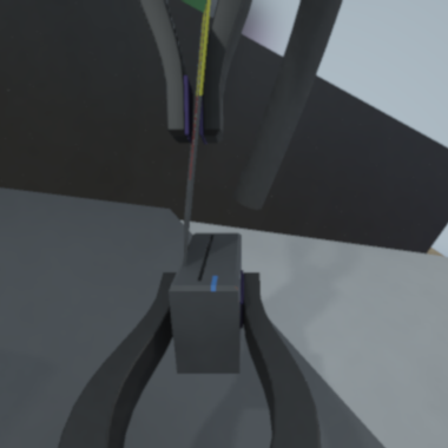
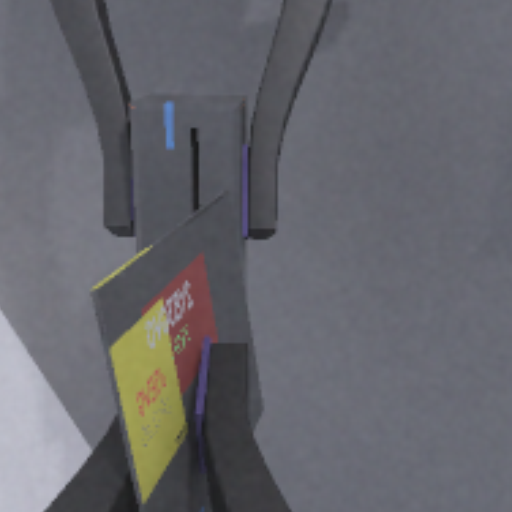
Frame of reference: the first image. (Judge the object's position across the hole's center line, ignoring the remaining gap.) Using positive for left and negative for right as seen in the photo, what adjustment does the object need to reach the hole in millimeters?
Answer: -9.2 mm

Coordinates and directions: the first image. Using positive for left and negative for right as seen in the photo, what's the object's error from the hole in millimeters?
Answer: +9.2 mm

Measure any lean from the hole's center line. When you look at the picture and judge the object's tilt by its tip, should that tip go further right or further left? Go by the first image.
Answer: The tip should go further right.

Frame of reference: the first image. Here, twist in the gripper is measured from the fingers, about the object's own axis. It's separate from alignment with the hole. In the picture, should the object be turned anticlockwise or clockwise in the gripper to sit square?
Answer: clockwise

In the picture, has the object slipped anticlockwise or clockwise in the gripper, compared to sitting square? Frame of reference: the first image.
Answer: anticlockwise

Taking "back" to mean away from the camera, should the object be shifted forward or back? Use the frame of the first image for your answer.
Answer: forward

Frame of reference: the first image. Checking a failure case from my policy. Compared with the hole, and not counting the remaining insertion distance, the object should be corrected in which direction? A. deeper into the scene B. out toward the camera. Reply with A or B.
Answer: B

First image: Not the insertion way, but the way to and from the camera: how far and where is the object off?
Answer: 13.9 mm too far from the camera

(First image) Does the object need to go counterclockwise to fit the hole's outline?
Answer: No

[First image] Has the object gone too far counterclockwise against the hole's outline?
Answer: Yes

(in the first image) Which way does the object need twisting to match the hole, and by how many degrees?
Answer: Clockwise, 9°
